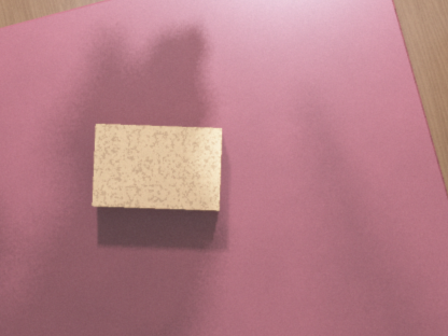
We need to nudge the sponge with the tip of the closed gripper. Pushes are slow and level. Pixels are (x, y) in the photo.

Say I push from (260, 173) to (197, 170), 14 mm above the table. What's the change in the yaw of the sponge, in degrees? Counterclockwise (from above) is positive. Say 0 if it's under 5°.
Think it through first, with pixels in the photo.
In the photo, it goes mostly left.
The center of mass is at (158, 168).
The push's line passes through the center of mass.
Pushing left, through the center of mass, slides it with almost no turn.
Answer: 0
